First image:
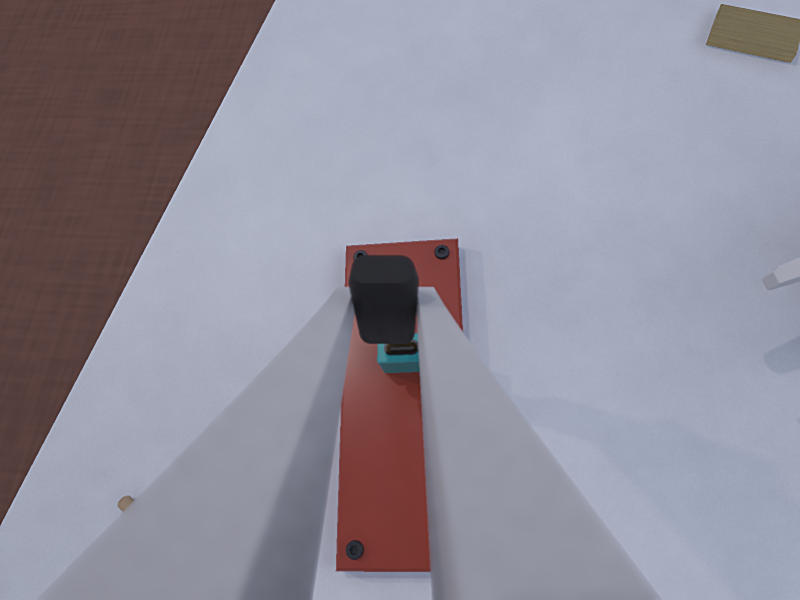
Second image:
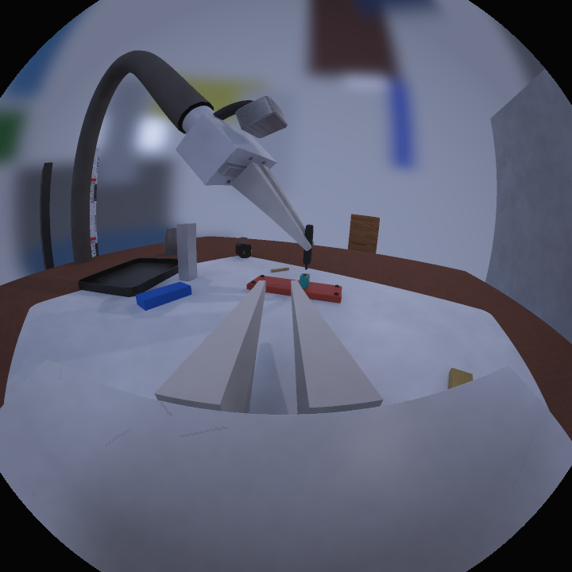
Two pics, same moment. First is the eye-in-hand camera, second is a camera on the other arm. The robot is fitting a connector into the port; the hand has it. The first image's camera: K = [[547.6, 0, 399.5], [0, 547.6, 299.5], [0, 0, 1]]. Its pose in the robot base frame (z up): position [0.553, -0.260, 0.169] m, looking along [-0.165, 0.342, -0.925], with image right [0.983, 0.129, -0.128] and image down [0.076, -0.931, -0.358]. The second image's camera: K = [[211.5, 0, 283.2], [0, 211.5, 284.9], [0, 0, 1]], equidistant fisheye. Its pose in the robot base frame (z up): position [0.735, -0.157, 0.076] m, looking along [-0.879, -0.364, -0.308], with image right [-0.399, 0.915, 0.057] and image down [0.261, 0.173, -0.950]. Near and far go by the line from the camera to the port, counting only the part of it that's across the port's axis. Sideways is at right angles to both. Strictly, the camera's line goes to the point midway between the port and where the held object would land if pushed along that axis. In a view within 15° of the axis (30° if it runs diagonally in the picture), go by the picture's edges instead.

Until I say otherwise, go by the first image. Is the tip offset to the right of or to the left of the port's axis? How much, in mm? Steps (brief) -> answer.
Tip at [387, 339], port at [401, 347]
Gap along the axis ≈ 6.4 mm
Pushed straight in, it lands at [391, 346]
Its miss has a component of 9.1 px left
Scale that way ≈ 3.51 px/mm
Offset = 9.1 / 3.51 = 2.6 mm
Final answer: Left, 2.6 mm
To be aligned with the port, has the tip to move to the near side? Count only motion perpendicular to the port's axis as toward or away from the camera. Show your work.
The first image: tip at [387, 339], port at [401, 347]
The second image: tip at [306, 268], port at [305, 275]
Let g be the gap along the axis, d the offset away from the first image's camera, and s the offset to the right in the first image
s ≈ -2.6 mm
In the first image it looks 3.5 mm out along the axis: 0.3 g + 0.95 d + 0.03 s = 3.5
In the second image it looks 6.9 mm out along the axis: 0.97 g + 0.07 d - 0.25 s = 6.9
Solving: g = 6.3 mm, d = 1.8 mm
Final answer: Yes
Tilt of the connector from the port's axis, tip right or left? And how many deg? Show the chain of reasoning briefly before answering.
Tip at [387, 339]
30 mm back along its center line: [385, 299]
If it were straight, that would be at [367, 300]
The difference has a component of 16.2 px right
At about 4.46 px/mm, that's 16.2 / 4.46 = 3.6 mm
Its tail end leans asin(3.6 / 30) = 7° that way, so its tip points left
Final answer: Left, 7 deg
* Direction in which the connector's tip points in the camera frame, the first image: [0.00, 0.37, 0.93]
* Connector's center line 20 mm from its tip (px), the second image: [307, 250]
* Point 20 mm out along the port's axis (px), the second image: [306, 256]
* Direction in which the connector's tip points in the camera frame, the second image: [-0.03, 0.90, 0.43]
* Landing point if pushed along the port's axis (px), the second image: [306, 274]
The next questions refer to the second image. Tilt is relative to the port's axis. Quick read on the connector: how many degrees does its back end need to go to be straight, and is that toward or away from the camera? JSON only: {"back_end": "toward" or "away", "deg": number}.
{"back_end": "away", "deg": 7}
